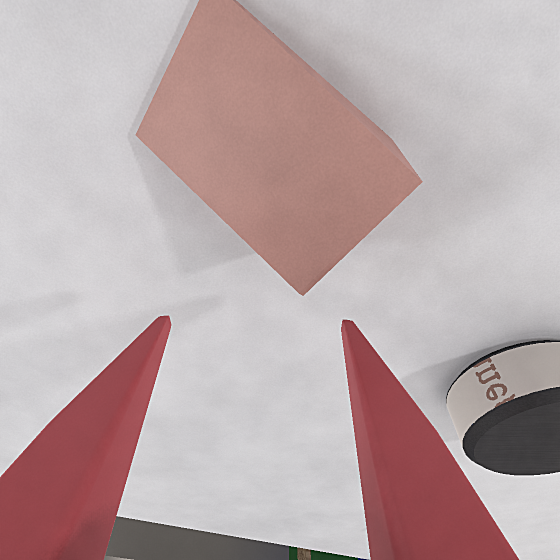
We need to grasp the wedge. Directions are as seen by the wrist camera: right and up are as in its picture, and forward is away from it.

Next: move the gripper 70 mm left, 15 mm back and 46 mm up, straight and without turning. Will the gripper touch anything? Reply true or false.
true
